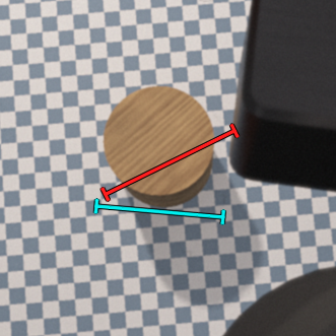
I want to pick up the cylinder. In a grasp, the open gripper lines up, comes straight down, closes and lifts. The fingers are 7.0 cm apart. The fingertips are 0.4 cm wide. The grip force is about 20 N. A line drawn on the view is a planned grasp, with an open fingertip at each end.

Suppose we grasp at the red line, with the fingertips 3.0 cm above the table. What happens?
It's held firmly, and lifts cleanly.
